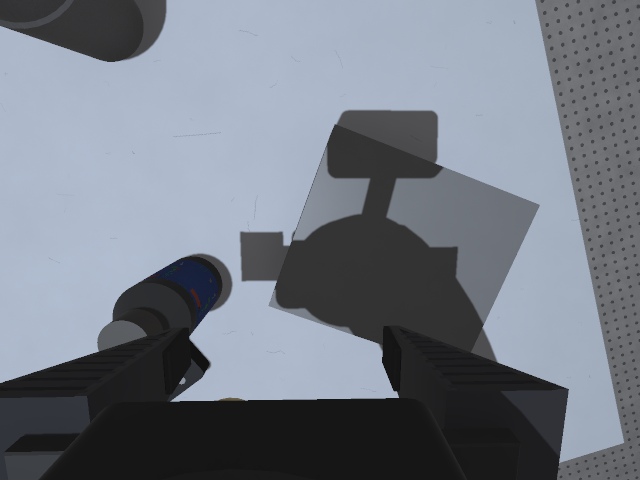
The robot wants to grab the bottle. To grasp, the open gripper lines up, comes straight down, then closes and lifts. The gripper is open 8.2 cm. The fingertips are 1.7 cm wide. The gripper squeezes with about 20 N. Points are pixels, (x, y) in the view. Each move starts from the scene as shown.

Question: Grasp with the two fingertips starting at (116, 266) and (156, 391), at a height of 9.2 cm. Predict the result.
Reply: It's held firmly, and lifts cleanly.

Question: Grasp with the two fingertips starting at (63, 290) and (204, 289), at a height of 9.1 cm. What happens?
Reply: It slips out as the fingers close.

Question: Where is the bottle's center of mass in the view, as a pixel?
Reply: (171, 303)

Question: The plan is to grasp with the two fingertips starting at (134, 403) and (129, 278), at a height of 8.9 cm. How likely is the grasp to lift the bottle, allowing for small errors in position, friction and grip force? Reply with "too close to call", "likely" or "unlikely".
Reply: too close to call

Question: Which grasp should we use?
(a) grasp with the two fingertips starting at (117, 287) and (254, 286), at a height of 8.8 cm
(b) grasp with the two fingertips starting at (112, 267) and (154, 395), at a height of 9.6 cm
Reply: (b)

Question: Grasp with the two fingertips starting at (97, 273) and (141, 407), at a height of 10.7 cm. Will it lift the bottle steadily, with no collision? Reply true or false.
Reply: true
